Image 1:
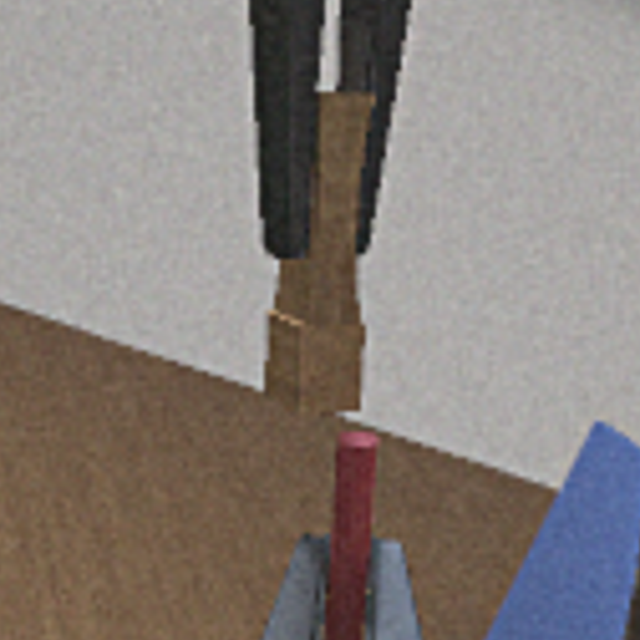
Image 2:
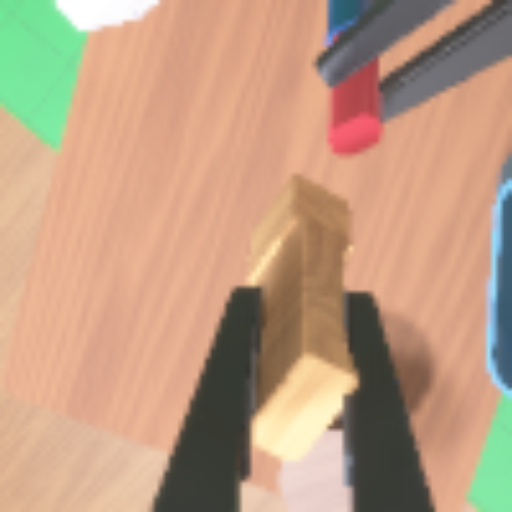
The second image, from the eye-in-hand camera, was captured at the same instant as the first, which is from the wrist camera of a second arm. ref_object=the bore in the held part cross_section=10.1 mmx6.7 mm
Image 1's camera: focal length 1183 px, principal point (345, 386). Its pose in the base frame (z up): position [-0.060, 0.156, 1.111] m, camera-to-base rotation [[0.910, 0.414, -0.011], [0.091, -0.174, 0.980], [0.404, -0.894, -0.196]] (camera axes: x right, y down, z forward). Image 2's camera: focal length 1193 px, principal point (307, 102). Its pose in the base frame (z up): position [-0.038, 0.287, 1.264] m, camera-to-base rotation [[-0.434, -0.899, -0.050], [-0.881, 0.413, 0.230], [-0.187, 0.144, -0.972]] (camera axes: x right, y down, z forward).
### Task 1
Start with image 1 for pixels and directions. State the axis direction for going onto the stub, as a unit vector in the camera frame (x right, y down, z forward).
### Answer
[-0.07, 0.98, 0.18]
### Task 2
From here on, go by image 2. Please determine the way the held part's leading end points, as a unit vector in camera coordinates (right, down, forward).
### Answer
[-0.01, -0.44, 0.90]
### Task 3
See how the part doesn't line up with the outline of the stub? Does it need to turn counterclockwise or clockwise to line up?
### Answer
clockwise
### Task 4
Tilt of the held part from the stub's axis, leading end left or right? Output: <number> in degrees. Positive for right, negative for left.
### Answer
-2
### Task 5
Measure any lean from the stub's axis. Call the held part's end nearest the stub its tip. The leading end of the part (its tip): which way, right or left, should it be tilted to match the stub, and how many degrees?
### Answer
Right, 2°
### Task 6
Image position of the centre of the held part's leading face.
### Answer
(299, 218)
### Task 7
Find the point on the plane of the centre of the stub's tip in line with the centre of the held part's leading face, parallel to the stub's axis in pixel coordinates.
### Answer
(299, 213)
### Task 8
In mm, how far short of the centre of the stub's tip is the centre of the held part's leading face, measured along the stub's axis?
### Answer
1.7 mm
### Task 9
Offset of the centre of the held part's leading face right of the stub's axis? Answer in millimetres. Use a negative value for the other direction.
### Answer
-9.2
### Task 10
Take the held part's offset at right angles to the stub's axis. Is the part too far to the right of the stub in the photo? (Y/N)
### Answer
N
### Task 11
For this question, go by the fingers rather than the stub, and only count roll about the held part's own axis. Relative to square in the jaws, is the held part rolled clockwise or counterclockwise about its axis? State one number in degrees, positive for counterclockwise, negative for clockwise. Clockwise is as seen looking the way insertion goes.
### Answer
-30
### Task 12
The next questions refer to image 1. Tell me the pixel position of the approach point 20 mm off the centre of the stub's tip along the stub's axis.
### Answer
(367, 305)
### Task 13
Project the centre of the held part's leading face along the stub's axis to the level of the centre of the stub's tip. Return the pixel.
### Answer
(310, 413)
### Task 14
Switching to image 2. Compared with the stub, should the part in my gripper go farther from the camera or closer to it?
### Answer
It should go closer to the camera.
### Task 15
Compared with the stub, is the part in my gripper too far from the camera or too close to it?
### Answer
It's too far from the camera.
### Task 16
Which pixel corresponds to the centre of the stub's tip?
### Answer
(355, 136)
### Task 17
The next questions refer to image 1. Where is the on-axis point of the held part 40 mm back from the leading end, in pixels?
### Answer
(323, 153)
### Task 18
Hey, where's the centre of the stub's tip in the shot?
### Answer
(357, 438)
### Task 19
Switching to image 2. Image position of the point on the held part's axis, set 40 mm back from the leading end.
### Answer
(300, 367)
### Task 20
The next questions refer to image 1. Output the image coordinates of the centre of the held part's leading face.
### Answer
(311, 403)
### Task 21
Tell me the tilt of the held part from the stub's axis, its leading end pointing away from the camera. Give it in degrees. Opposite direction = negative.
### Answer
2
